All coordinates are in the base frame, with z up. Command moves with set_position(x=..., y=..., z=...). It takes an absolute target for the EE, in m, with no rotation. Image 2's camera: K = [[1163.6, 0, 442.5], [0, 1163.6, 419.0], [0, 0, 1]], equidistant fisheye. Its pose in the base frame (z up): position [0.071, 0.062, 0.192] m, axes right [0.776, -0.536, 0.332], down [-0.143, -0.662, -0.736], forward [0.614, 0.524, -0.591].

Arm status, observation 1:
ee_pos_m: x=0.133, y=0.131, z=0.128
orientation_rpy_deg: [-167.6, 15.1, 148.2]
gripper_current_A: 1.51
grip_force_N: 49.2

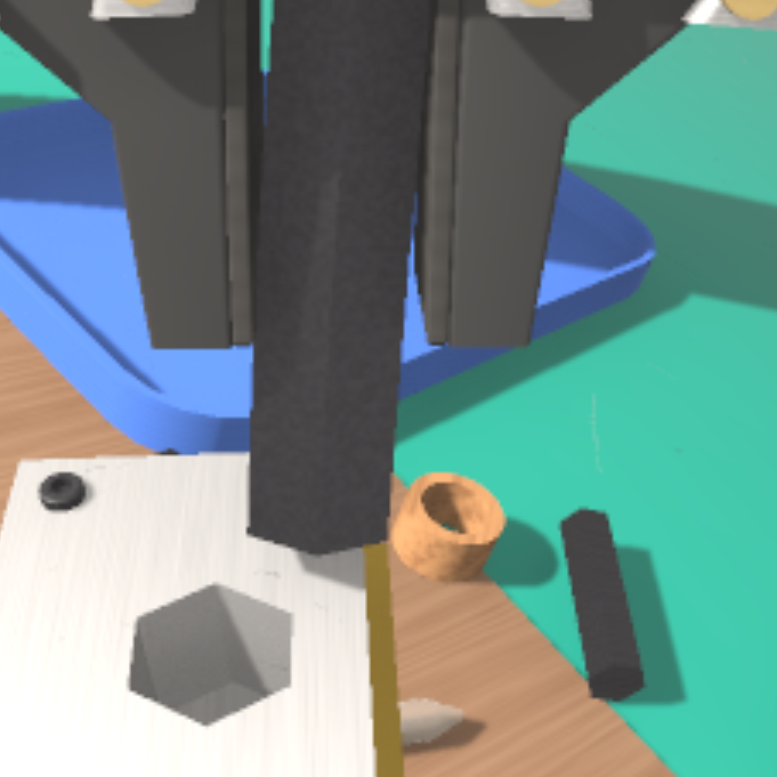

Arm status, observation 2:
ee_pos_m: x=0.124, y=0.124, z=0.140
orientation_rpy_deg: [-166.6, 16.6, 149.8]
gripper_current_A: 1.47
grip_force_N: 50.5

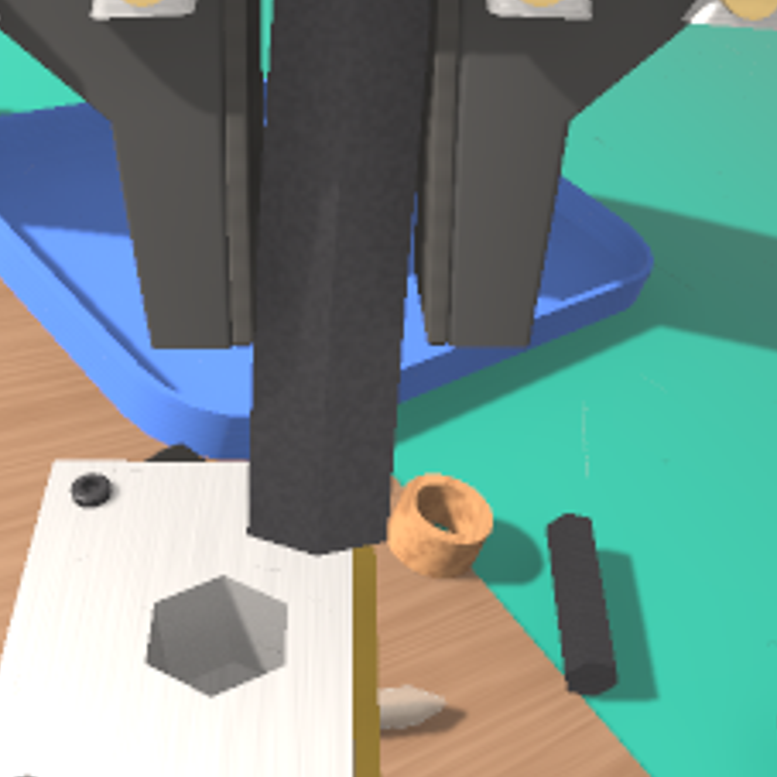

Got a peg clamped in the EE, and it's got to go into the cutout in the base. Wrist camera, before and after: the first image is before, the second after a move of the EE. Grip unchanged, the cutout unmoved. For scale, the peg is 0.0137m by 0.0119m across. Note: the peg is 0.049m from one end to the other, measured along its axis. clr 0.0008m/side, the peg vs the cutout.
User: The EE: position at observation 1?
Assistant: x=0.133, y=0.131, z=0.128

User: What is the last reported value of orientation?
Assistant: [-166.6, 16.6, 149.8]
